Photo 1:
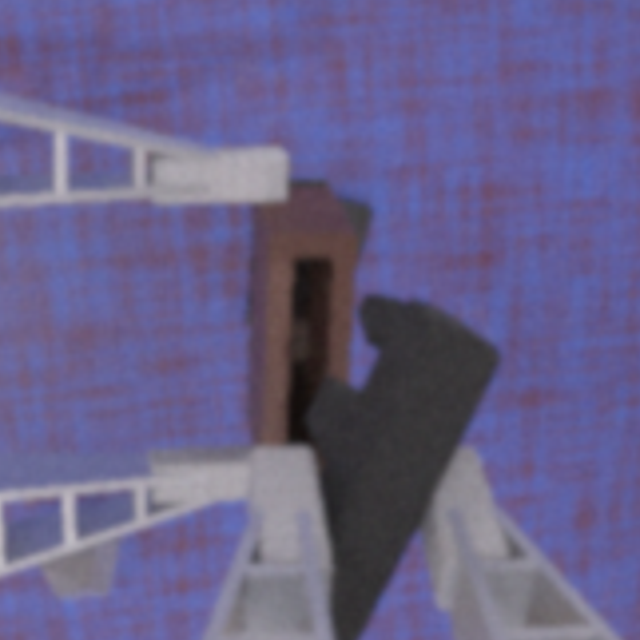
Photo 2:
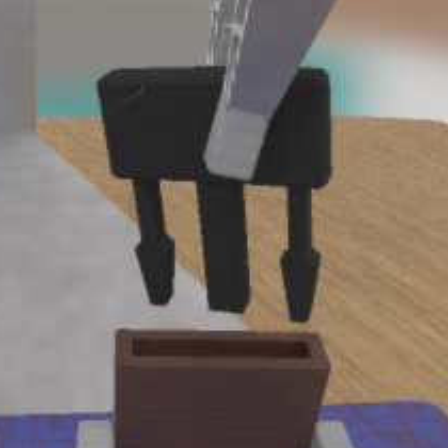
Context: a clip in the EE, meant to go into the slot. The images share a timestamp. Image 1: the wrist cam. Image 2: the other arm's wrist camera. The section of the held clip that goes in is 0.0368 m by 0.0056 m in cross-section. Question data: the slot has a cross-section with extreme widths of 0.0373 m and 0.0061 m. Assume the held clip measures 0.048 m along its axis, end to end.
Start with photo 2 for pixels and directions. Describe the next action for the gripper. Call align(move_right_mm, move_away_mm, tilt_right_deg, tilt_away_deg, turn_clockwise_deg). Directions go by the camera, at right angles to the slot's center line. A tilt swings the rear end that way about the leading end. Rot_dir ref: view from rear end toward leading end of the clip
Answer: align(-0.3, -3.0, 9, 2, -24)
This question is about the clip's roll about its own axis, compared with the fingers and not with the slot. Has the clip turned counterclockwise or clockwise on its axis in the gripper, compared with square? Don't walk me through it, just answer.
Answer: clockwise
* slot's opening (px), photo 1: (308, 376)
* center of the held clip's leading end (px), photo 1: (333, 403)
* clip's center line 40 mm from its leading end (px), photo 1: (379, 482)
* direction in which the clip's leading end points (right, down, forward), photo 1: [-0.02, -0.19, 0.98]
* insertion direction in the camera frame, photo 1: [-0.01, -0.35, 0.94]
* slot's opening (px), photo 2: (222, 348)
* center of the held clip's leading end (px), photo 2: (229, 306)
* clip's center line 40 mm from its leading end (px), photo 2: (213, 115)
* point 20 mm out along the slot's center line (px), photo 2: (233, 263)
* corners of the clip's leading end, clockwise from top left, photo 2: (158, 290), (312, 308), (307, 323), (149, 305)
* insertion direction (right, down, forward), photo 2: [-0.01, 0.80, 0.60]
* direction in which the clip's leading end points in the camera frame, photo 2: [0.15, 0.79, 0.59]
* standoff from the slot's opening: 8.4 mm
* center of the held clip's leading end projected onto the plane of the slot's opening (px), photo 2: (225, 340)
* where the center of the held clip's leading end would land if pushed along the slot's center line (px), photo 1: (326, 381)
